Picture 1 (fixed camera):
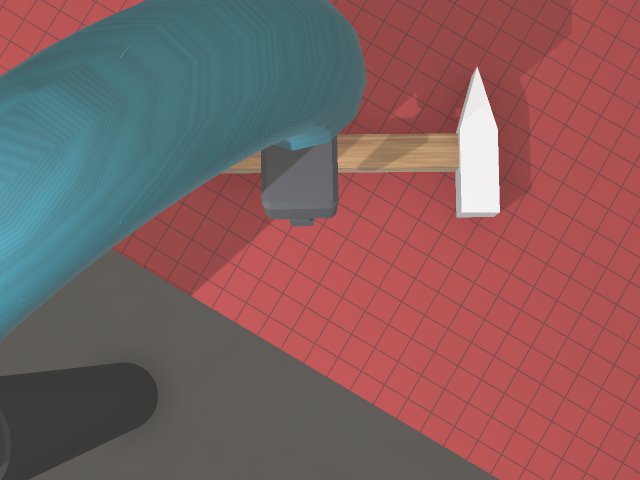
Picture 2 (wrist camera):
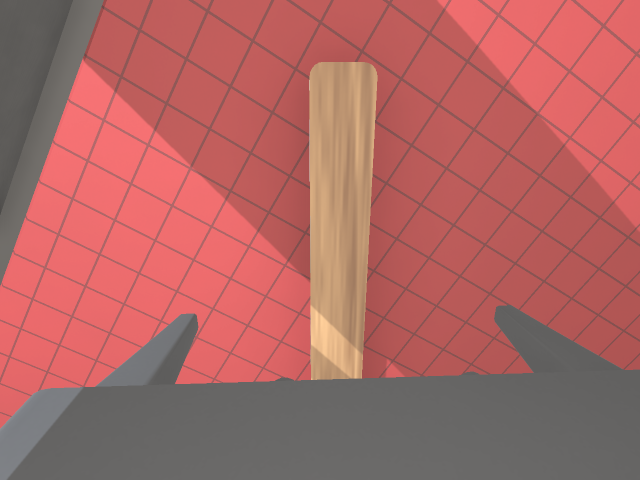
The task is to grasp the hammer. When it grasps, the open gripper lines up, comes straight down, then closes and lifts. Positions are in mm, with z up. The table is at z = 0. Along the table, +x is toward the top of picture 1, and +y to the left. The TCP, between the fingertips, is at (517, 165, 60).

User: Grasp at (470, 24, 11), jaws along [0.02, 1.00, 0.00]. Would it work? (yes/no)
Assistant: no
